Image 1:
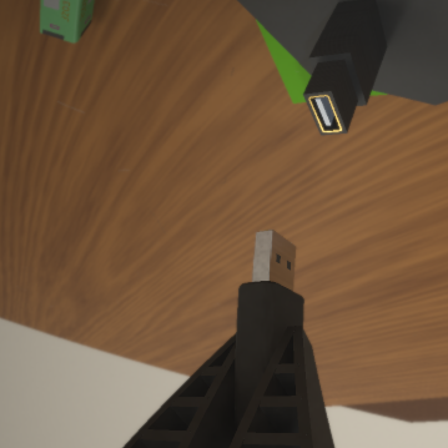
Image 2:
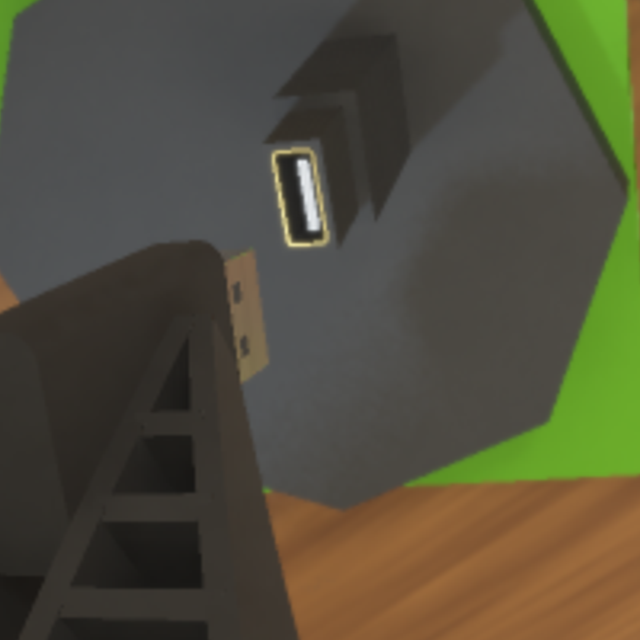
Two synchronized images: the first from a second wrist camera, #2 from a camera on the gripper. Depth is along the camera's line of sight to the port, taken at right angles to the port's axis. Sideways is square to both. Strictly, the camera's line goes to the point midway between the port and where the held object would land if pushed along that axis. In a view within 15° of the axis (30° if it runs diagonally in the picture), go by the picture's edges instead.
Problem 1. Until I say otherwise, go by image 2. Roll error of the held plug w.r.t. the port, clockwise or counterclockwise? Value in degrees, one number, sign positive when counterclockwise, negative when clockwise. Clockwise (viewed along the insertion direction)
0.8
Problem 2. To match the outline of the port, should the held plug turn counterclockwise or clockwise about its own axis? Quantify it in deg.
Clockwise, 0.8°
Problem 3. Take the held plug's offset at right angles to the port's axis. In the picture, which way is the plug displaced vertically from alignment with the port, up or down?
Up
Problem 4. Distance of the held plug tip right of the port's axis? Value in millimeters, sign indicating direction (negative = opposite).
3.5
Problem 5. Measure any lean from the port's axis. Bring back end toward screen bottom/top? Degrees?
Toward screen bottom, 13.9°
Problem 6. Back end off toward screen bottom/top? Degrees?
Toward screen top, 13.9°
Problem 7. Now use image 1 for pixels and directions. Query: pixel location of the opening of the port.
x=325, y=114
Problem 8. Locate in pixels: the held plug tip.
x=276, y=238
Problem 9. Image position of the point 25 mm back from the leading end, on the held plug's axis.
x=270, y=350
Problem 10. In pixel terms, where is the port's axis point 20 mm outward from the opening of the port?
x=304, y=173
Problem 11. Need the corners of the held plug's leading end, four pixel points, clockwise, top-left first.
x=255, y=231, x=273, y=228, x=296, y=245, x=280, y=247
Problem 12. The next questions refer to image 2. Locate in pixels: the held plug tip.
x=242, y=307
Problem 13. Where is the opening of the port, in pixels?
x=300, y=198
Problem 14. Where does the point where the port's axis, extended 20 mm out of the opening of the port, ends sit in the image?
x=257, y=265
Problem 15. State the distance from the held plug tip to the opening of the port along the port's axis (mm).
36.3 mm
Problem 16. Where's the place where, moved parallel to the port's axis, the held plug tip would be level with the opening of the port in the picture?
x=323, y=175
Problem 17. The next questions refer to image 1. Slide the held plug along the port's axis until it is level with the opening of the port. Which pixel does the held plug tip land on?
x=316, y=122
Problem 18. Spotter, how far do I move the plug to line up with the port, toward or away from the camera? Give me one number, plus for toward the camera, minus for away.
+4.3 mm
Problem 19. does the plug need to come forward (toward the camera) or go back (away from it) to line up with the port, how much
forward, 4.3 mm
